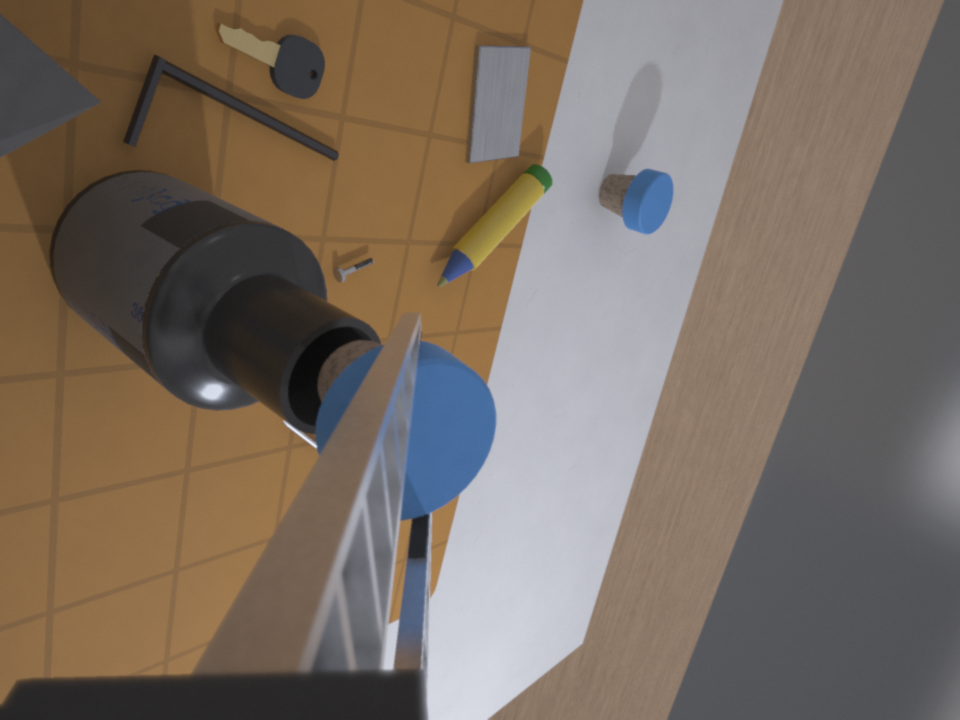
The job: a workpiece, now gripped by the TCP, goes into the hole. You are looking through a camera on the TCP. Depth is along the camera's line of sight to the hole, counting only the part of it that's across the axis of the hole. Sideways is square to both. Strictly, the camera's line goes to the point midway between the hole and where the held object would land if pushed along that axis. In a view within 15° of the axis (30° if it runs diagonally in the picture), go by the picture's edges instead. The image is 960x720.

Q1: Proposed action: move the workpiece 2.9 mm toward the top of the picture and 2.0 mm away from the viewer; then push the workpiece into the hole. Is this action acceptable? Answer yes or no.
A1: No. That move goes the wrong way. Tilt the workpiece's tail end 7.4° toward the top of the picture and 15.7° away from the viewer, pivoting on its leading end. Shift the workpiece 2.9 mm toward the bottom of the picture and 2.0 mm away from the viewer. Then push it straight in.

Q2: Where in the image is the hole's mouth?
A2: (334, 377)

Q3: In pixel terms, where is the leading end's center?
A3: (358, 379)

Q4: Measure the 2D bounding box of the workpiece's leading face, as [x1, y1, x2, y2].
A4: [318, 340, 396, 417]

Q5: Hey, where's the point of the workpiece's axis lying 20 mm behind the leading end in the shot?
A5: (388, 410)

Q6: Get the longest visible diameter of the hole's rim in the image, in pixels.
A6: 109

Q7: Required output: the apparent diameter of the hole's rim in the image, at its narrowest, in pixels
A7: 76

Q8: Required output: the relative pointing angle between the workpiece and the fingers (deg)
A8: 30.3

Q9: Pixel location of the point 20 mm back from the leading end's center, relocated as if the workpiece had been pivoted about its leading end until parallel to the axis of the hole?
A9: (407, 410)

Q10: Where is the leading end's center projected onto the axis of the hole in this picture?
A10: (356, 391)

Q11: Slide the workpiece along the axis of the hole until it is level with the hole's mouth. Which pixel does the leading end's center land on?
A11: (335, 365)

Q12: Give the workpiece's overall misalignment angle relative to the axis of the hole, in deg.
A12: 17.3

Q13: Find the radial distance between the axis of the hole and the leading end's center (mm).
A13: 3.6
